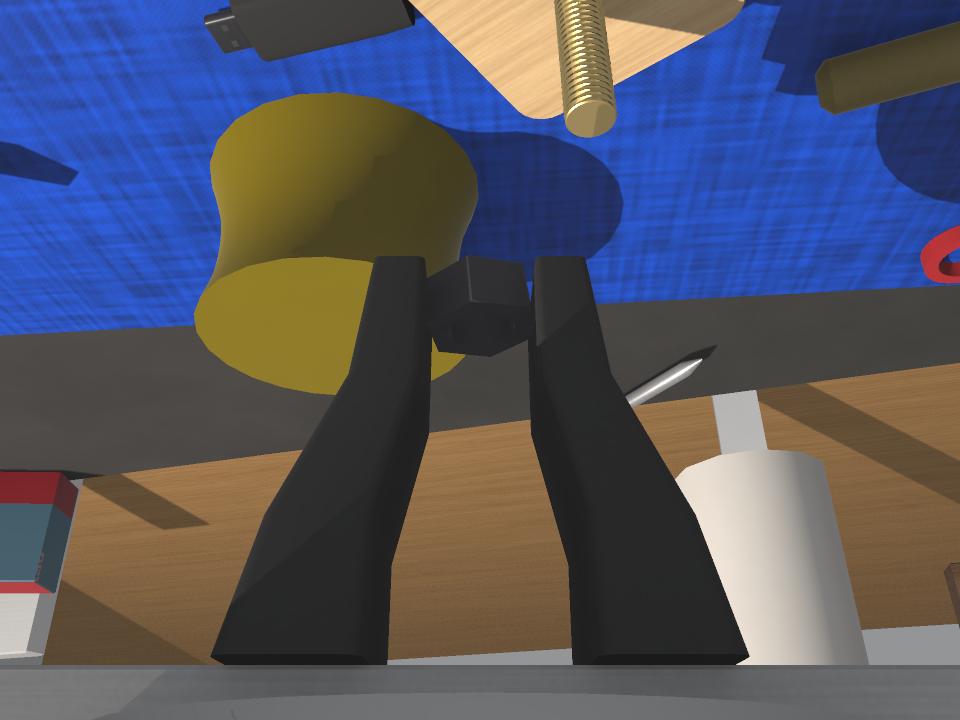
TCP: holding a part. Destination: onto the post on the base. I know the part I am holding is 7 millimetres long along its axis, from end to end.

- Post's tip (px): (590, 120)
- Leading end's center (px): (477, 285)
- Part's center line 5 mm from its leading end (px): (480, 318)
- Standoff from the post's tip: 3.04 cm
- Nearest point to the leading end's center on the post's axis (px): (609, 290)
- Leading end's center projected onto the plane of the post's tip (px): (474, 113)

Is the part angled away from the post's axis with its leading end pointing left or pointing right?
Left

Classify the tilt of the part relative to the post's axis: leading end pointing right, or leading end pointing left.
Left

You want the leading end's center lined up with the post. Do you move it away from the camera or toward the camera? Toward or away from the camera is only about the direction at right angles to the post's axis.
Away
